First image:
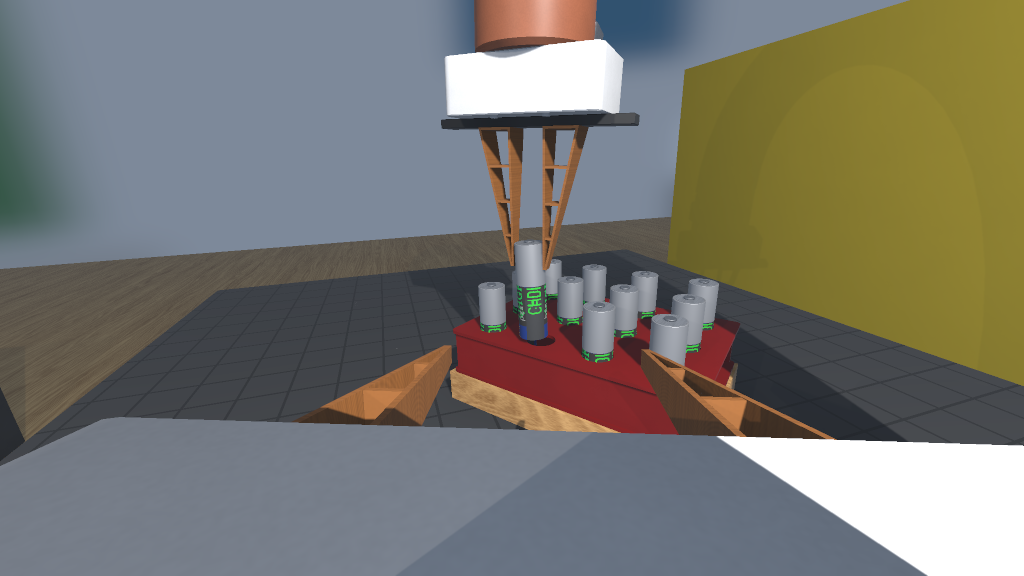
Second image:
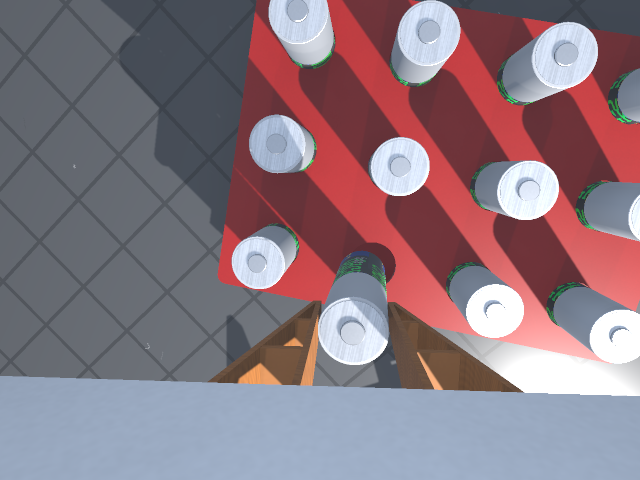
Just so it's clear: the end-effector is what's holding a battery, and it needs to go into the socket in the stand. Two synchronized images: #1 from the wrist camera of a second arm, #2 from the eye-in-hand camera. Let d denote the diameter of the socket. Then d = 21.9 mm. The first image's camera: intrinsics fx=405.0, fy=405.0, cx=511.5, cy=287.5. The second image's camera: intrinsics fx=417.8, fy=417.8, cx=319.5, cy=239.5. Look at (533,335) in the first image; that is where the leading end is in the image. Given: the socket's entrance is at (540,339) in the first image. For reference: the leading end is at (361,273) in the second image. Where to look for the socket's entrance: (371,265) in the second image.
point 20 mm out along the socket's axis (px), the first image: (540,314)
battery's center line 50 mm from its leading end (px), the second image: (356,309)
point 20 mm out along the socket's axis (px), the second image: (373,276)
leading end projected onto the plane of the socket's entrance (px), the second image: (361,271)
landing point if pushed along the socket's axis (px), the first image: (533,340)
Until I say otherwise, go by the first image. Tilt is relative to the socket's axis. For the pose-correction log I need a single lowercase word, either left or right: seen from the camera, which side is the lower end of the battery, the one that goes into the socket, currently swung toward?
right
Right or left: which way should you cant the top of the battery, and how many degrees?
Right, 2 degrees
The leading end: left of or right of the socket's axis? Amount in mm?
left, 5.3 mm
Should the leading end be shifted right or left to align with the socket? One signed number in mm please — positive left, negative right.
-5.3
